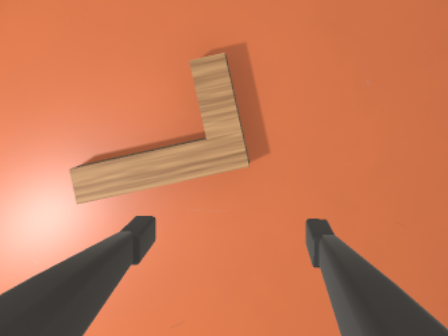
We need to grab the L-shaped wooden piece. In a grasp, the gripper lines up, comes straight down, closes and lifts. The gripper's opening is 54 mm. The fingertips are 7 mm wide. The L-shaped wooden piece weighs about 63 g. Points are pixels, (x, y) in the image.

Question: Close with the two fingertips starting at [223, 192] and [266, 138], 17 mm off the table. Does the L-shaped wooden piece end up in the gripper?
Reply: No.
